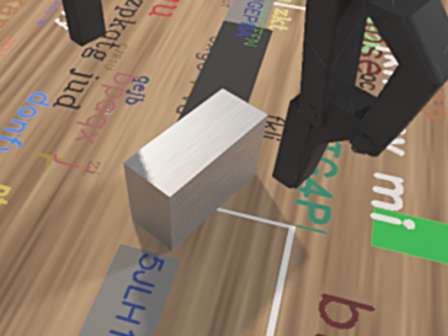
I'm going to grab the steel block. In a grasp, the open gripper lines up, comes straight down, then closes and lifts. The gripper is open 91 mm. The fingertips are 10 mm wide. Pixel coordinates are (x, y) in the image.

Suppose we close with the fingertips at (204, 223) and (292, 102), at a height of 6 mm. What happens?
A finger hits the steel block on the way in.
